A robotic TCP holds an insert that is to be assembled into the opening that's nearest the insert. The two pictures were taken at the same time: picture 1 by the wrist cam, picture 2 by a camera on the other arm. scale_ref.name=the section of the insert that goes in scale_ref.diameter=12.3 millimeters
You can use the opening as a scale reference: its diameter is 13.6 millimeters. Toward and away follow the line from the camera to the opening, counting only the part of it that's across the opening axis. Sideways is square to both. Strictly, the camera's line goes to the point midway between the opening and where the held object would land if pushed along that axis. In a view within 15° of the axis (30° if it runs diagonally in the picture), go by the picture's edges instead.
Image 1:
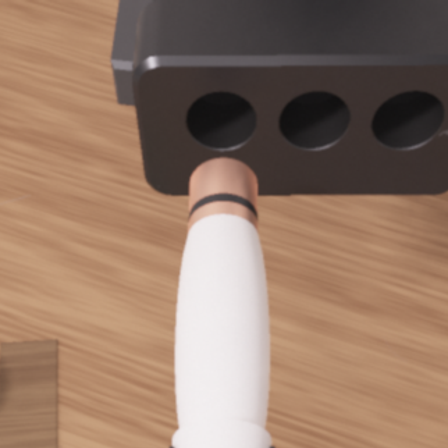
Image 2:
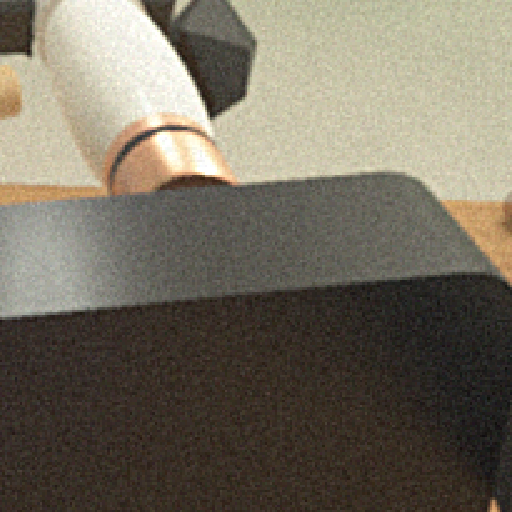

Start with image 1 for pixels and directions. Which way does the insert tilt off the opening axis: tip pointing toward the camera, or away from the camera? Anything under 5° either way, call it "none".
none

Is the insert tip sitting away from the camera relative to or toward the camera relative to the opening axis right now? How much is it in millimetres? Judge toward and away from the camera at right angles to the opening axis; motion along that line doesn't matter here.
0.1 mm toward

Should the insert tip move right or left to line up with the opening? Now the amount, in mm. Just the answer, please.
0.5 mm left
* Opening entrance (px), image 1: [221, 122]
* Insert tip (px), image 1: [223, 182]
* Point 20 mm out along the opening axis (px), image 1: [220, 199]
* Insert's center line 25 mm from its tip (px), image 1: [222, 292]
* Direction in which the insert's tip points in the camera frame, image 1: [0.01, -0.88, 0.47]
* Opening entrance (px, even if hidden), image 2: [241, 314]
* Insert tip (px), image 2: [191, 226]
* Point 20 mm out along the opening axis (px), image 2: [186, 208]
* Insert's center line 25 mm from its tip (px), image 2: [137, 121]
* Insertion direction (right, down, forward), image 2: [0.15, 0.52, -0.84]
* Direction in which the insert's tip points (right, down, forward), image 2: [0.15, 0.52, -0.84]
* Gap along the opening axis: 16.0 mm
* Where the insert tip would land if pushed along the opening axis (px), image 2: [235, 313]
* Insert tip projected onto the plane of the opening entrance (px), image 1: [224, 121]
